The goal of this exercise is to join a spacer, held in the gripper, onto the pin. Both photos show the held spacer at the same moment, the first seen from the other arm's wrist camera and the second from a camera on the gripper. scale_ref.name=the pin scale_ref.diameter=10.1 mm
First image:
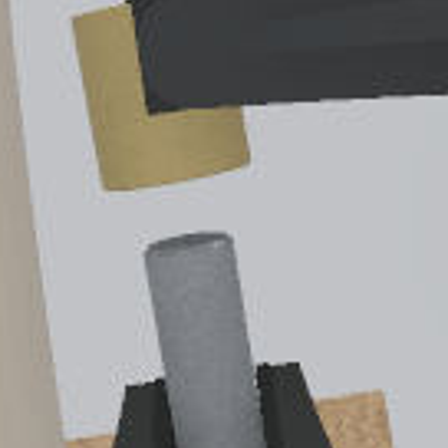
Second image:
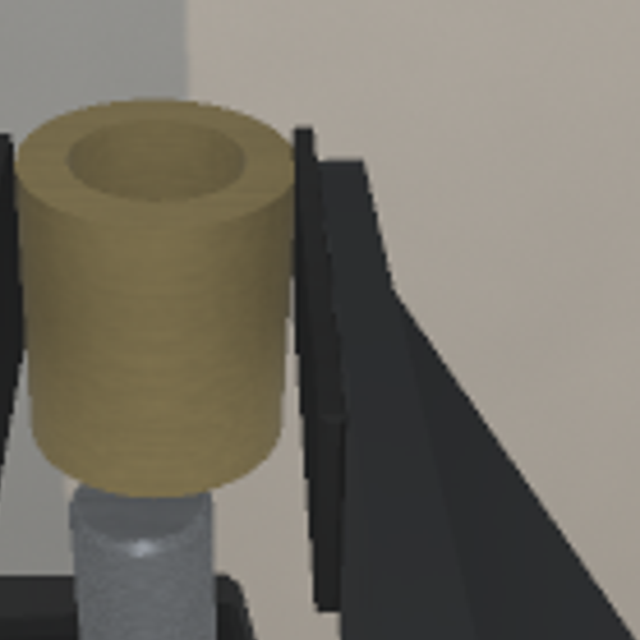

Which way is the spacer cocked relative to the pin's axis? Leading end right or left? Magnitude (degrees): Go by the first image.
Right, 1°
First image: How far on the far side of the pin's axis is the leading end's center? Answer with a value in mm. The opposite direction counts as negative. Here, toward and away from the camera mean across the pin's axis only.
+1.4
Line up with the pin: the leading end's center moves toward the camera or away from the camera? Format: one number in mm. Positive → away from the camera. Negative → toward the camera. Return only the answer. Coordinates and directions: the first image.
-1.4
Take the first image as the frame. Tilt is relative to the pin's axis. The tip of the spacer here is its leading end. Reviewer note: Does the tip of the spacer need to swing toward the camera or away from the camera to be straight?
The tip needs to swing 2° away from the camera.
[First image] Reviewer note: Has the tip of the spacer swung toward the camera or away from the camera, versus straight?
The tip has swung 2° toward the camera.
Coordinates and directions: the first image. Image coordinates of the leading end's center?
(177, 176)
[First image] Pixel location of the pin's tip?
(187, 240)
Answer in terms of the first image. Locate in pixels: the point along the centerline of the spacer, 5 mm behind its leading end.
(169, 132)
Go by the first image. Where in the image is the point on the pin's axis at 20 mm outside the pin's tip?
(159, 61)
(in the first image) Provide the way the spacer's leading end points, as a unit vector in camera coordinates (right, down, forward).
[0.17, 0.95, 0.26]
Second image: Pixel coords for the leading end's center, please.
(157, 420)
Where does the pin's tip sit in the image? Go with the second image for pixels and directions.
(140, 498)
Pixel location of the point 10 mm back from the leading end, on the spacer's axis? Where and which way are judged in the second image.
(157, 293)
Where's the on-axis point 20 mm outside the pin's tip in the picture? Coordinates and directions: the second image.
(126, 254)
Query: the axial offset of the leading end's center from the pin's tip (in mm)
7.0 mm
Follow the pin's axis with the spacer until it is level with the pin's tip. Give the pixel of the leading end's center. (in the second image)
(161, 499)
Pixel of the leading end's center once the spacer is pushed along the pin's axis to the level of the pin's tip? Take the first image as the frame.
(187, 238)
